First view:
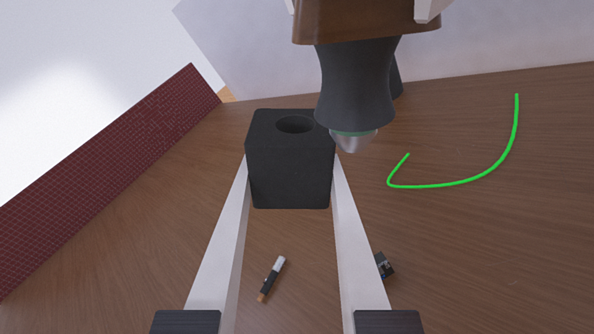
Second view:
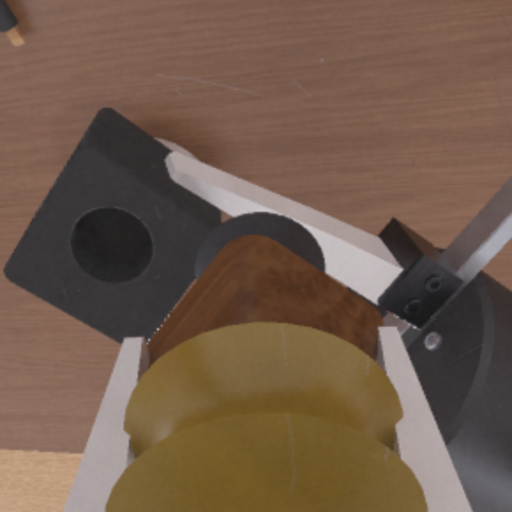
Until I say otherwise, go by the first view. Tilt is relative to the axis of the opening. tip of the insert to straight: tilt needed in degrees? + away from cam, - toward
-2°
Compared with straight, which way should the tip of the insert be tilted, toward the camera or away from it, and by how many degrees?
Toward the camera, 2°
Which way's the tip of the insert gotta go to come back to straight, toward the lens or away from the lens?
Toward
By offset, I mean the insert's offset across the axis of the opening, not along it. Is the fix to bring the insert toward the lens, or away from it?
Away from the lens, 20.7 mm.
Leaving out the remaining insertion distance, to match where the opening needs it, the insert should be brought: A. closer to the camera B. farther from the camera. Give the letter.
B
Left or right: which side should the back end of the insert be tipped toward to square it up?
Right
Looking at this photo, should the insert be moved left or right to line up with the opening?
It should be moved left.
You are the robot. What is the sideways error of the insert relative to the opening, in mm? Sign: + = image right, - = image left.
+21.8 mm
